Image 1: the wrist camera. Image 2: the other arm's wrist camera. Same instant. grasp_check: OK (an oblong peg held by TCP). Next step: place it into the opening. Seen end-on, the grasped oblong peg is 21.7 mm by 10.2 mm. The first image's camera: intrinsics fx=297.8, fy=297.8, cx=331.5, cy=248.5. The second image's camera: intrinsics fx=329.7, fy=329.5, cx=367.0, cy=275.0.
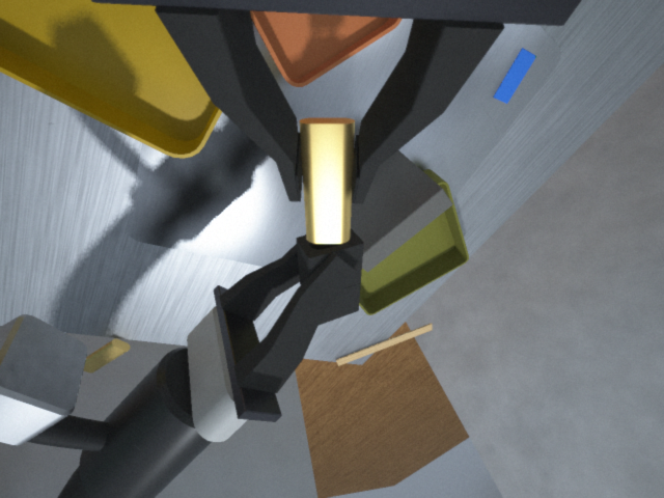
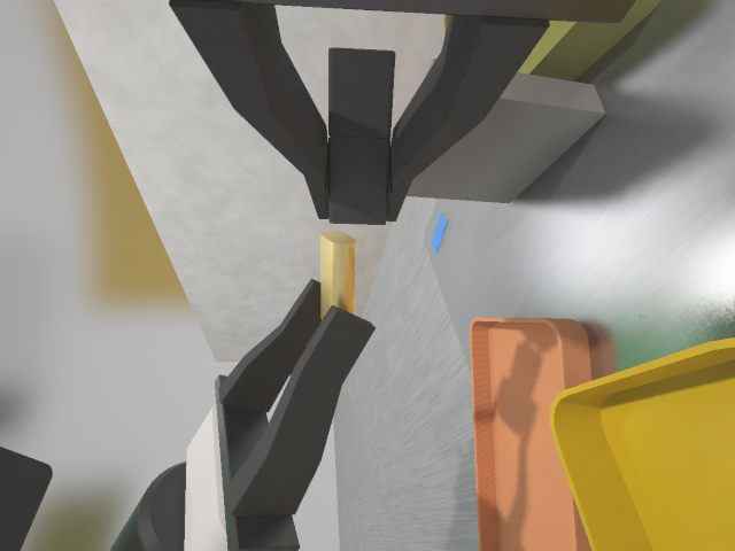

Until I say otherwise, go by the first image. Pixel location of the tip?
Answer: (328, 237)
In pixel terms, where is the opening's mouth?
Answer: (329, 240)
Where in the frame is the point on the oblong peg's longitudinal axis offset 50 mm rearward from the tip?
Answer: (327, 133)
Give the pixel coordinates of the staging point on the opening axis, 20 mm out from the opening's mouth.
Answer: (329, 207)
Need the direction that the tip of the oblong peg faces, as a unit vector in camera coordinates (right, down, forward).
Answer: [0.00, 0.80, 0.59]
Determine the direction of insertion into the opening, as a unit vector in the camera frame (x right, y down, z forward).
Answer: [0.00, 0.80, 0.59]
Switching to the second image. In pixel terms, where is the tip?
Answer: (337, 236)
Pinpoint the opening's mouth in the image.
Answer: (357, 216)
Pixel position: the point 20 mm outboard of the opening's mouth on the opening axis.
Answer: (356, 263)
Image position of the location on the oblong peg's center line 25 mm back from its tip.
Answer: (337, 294)
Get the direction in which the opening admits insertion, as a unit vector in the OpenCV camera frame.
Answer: [0.04, -0.94, -0.35]
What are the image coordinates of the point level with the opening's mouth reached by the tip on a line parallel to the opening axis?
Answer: (337, 217)
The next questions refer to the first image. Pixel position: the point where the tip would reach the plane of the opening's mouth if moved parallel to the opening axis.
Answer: (328, 249)
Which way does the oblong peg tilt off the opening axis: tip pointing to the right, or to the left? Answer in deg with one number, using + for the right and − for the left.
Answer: 0
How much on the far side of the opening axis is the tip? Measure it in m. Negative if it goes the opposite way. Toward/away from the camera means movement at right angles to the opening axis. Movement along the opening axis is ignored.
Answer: -0.0086
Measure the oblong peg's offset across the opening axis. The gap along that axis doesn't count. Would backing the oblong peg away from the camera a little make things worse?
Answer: No
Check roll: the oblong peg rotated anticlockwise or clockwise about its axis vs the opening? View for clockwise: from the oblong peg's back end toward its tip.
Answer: Clockwise
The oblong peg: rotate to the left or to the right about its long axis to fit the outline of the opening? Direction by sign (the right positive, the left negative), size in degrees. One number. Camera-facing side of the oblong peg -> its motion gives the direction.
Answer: 25
